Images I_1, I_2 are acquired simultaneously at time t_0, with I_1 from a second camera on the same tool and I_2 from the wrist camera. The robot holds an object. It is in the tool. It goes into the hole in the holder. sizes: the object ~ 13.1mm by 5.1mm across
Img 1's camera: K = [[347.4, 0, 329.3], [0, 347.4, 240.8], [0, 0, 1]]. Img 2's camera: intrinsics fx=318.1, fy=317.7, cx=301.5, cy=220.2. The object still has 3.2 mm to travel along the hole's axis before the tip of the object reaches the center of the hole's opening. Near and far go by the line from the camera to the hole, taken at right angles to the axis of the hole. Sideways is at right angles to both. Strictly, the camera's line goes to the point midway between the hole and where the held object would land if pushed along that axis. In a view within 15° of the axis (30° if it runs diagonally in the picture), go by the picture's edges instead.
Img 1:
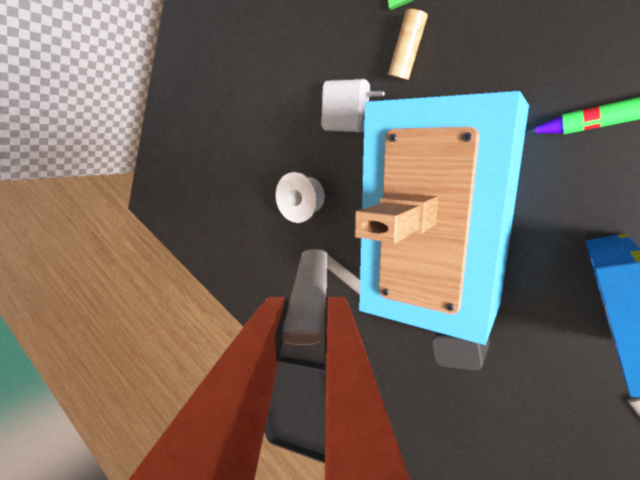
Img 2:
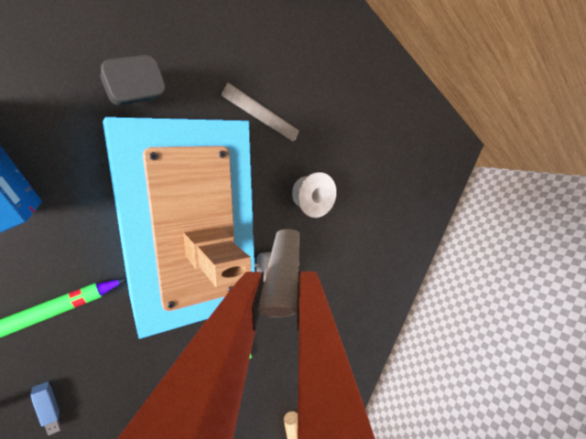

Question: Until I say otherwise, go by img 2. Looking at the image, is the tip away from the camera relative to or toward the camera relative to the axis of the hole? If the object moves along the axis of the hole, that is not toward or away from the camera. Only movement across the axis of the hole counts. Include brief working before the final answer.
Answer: Img 2: tip at (288, 233), hole at (233, 271)
Img 1: tip at (314, 253), hole at (374, 227)
Let g be the gap along the axis, d the offset away from img 2's camera, and s the offset downward in img 2
s ≈ -35.1 mm
In img 2 it looks 6.0 mm out along the axis: 0.5 g + 0.85 d + 0.17 s = 6.0
In img 1 it looks -0.1 mm across the axis (down is positive): -0.95 d - 0.33 s = -0.1
Solving: g = 3.0 mm, d = 12.3 mm
Answer: away
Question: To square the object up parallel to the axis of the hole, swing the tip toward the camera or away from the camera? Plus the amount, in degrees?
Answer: toward, 25°
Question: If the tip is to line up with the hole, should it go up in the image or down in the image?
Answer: down
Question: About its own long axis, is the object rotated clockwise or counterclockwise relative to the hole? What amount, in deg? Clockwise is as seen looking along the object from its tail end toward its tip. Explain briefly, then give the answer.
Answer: Across its tip, its midline runs from (278, 233) to (297, 233)
Matched to the hole, that would run from (278, 233) to (297, 233)
So it's rolled about 0°
Answer: 0°
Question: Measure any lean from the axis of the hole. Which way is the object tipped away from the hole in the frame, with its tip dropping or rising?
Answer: rising
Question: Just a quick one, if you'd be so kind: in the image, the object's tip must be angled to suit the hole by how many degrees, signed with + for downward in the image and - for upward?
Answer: +21°
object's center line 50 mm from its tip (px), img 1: (309, 291)
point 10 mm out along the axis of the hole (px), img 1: (365, 231)
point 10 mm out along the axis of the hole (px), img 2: (240, 278)
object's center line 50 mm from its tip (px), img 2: (283, 268)
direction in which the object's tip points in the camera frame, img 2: [0.00, -0.26, 0.97]
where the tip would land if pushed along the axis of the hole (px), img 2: (285, 231)
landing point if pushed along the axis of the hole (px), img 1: (318, 252)
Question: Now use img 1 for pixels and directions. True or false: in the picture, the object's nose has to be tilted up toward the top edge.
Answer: False
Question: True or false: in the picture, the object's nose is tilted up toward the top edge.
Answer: True
